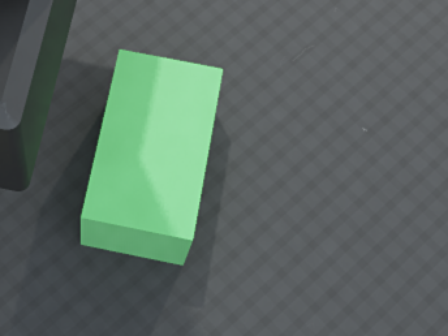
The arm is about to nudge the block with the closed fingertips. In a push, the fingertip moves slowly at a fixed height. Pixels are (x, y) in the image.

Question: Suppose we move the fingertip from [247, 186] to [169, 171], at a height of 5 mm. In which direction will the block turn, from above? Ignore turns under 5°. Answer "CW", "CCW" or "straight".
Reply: straight
